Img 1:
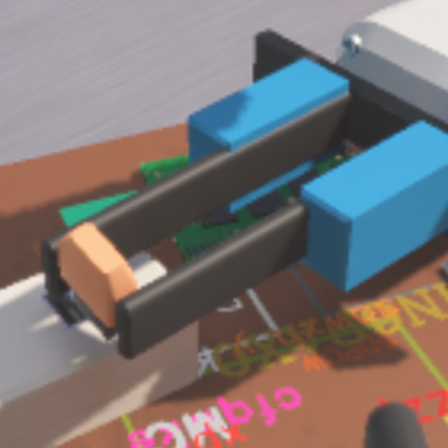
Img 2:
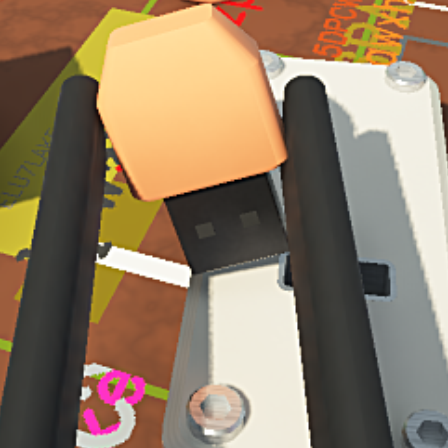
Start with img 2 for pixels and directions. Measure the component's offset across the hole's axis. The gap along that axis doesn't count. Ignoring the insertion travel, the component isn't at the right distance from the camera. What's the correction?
Move it farther from the camera.
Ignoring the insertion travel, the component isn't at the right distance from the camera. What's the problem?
It's too close to the camera.
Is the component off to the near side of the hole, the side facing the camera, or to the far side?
near
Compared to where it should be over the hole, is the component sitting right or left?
left
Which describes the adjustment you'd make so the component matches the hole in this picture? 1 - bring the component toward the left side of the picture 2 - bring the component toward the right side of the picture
2
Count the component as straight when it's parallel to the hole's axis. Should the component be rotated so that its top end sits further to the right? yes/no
yes
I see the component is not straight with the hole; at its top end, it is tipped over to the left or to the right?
It is tipped to the left.
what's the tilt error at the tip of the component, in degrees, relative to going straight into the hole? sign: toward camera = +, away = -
+8.1°
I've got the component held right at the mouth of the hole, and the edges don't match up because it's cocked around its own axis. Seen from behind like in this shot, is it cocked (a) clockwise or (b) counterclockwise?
b
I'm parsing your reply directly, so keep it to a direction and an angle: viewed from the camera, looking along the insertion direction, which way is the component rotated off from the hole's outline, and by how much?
counterclockwise 7.9°
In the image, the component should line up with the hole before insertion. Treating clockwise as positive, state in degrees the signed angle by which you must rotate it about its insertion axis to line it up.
+7.9°
